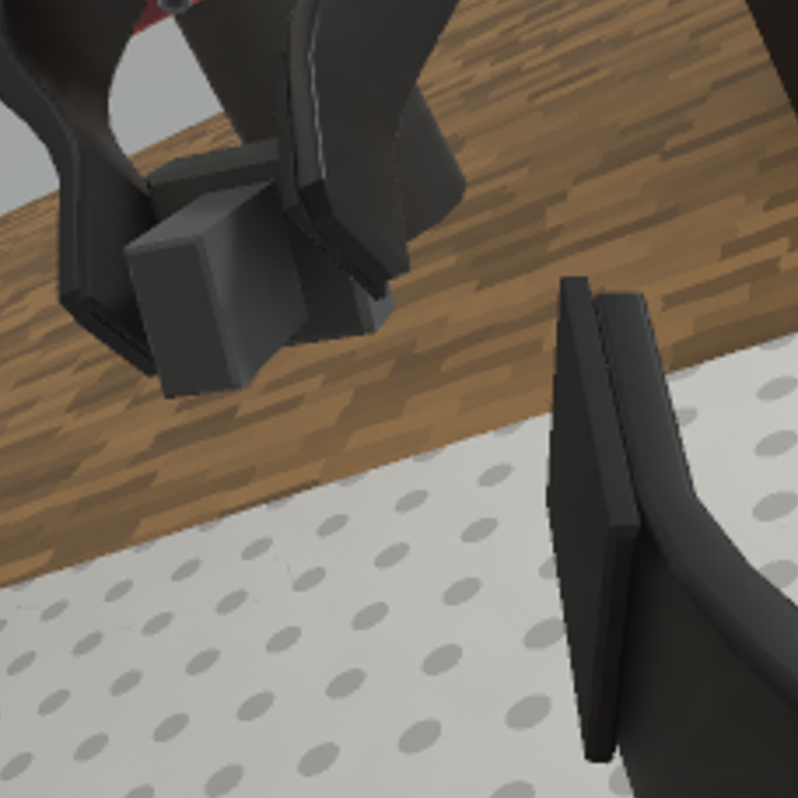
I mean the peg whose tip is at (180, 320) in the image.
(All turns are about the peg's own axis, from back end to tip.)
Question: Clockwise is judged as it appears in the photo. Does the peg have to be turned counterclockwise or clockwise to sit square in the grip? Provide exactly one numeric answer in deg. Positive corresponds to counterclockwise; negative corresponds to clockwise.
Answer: 13
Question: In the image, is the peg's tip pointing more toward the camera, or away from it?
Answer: toward
